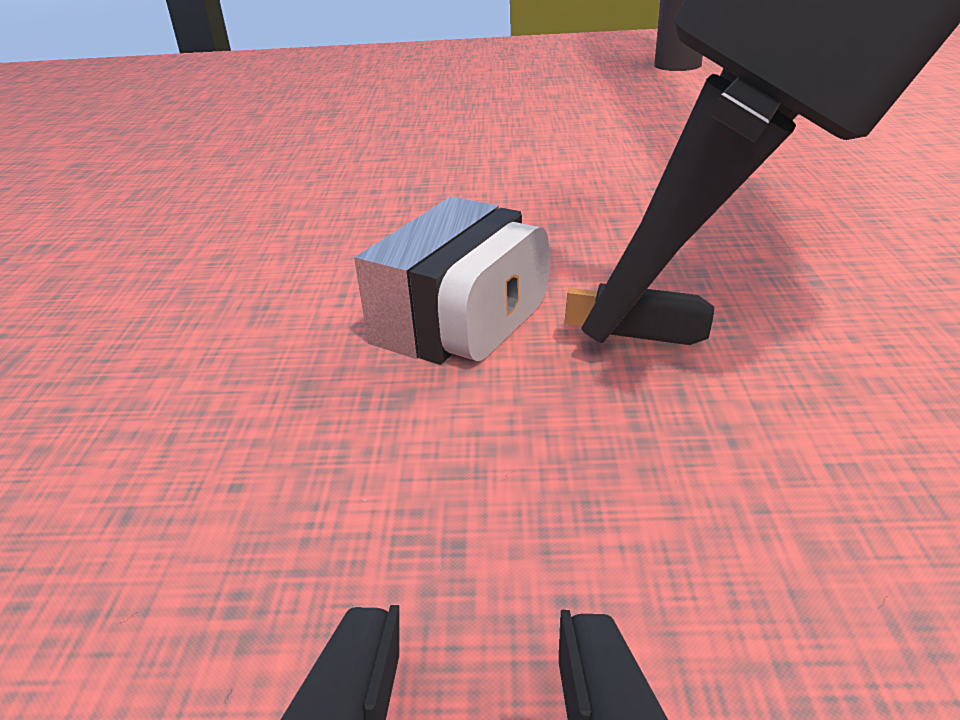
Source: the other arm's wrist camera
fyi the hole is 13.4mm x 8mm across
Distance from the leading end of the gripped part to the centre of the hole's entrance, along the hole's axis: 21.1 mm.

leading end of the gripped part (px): [567, 304]
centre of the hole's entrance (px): [512, 293]
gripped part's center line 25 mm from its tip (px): [635, 312]
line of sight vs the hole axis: 64°
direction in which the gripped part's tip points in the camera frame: [-0.97, -0.14, 0.19]
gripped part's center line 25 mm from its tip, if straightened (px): [630, 320]
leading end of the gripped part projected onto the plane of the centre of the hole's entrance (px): [517, 291]

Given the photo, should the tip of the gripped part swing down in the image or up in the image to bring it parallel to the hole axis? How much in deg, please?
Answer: 7° up

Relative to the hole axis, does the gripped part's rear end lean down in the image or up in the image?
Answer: up

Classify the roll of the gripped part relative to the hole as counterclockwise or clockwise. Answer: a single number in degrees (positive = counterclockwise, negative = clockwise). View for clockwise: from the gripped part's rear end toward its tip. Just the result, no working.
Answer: -4

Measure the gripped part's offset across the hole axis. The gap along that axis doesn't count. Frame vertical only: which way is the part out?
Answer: Toward the top

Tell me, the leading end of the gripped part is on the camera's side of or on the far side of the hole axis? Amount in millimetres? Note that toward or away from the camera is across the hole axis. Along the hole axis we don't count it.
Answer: 3.6 mm to the far side

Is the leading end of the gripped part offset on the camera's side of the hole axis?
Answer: no

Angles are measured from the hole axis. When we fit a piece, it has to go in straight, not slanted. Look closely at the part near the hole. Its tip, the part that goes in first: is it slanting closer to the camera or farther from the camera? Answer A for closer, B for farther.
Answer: A

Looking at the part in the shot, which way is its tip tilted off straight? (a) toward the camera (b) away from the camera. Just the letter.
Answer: a
